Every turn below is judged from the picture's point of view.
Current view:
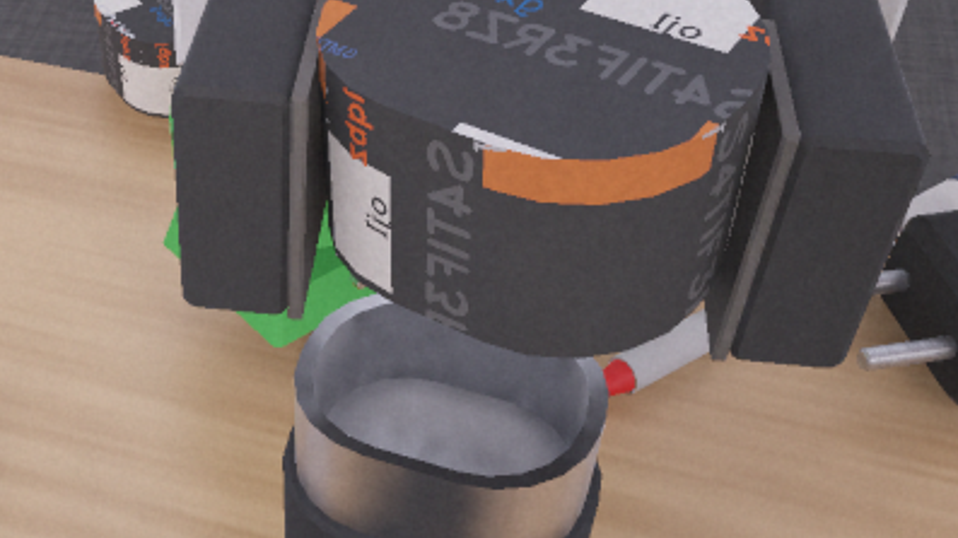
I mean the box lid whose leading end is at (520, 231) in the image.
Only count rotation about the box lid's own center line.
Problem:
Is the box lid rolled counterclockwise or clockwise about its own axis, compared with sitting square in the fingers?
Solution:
clockwise
